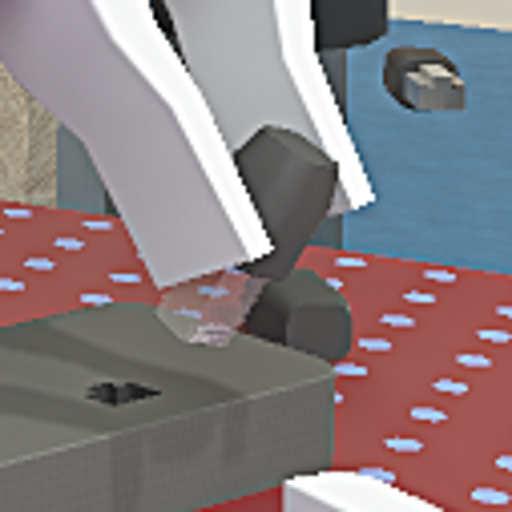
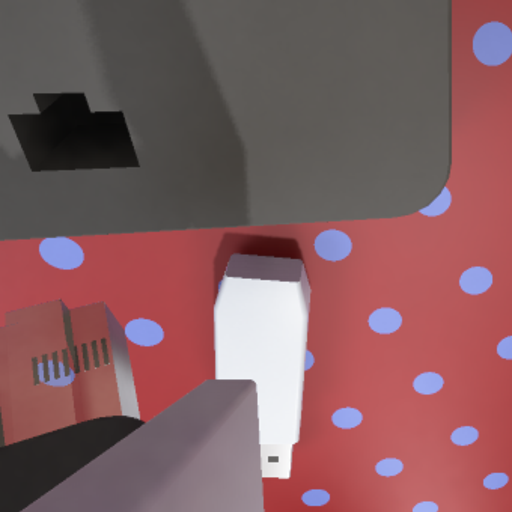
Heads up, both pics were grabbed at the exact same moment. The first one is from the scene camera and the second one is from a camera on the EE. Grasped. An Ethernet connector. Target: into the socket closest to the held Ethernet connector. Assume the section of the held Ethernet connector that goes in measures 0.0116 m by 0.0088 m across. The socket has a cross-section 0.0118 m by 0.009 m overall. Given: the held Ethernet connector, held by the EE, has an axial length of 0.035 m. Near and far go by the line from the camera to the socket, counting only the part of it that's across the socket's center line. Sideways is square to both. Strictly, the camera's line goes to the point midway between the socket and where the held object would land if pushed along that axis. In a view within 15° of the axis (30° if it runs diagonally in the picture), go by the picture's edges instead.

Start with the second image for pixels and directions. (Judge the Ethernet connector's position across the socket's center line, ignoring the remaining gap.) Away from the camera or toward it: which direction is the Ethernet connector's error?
Away from the camera.
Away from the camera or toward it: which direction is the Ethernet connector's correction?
Toward the camera.
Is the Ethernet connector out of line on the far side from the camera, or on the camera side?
On the far side from the camera, 12.8 mm.
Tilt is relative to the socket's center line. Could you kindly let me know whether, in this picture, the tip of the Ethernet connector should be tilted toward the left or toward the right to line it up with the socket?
The tip should be tilted toward the right.
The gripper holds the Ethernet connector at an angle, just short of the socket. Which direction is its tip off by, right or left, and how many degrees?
Left, 27 degrees
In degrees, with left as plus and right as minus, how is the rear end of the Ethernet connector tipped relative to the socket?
-27°
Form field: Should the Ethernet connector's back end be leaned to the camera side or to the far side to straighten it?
The back end should be leaned 5° to the camera side.
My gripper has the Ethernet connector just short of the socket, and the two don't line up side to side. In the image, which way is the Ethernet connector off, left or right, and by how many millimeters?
Right, 9.3 mm
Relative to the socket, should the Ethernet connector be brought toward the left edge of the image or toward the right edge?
It should be brought toward the left edge.
